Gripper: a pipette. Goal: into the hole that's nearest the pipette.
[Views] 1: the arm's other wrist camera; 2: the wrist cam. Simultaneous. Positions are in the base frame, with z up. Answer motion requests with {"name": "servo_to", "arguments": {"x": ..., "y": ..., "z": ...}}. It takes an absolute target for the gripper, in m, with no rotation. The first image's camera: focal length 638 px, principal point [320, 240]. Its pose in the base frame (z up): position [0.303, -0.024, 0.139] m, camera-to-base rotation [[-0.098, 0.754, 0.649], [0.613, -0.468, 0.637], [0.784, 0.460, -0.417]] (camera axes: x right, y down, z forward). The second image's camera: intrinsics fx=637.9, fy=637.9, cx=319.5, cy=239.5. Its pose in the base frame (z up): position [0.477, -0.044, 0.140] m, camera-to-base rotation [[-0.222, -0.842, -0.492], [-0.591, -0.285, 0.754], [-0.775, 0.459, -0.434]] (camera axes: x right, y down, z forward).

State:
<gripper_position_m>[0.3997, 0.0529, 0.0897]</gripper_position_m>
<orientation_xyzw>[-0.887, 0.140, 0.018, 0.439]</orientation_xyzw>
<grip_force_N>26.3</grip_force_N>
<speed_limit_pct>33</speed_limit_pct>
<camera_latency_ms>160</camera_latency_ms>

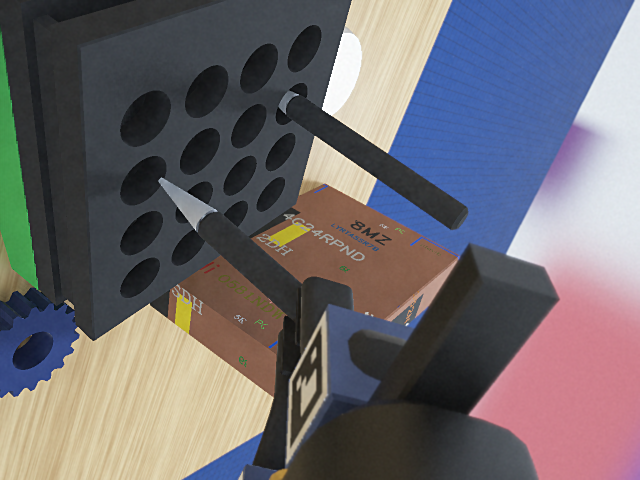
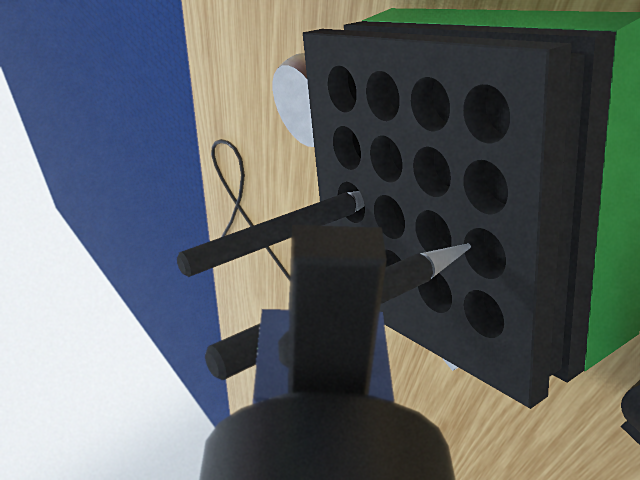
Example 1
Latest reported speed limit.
33%
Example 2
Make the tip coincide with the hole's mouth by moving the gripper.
{"name": "servo_to", "arguments": {"x": 0.3984, "y": 0.0489, "z": 0.0889}}
